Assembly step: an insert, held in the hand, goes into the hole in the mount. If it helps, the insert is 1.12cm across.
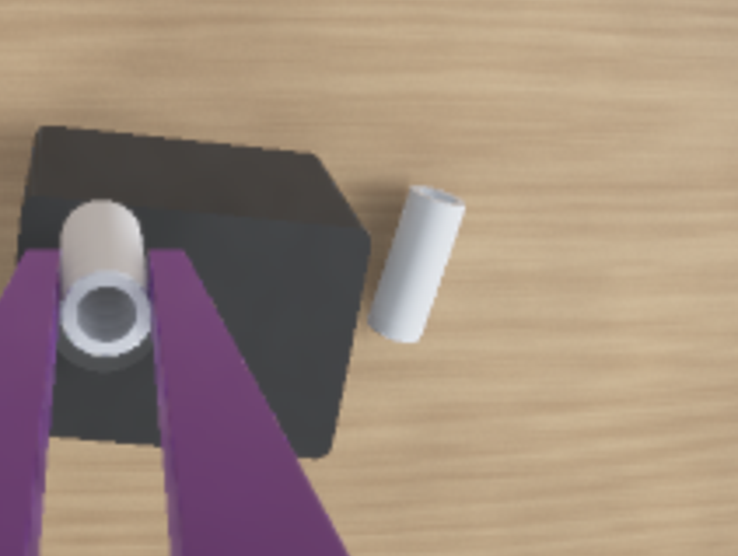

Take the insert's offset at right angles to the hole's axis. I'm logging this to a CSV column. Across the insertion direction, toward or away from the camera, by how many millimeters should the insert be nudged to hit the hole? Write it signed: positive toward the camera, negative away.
-13.5
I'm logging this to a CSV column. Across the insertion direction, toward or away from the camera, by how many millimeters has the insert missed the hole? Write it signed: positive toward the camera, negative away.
13.5
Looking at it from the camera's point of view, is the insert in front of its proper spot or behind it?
front
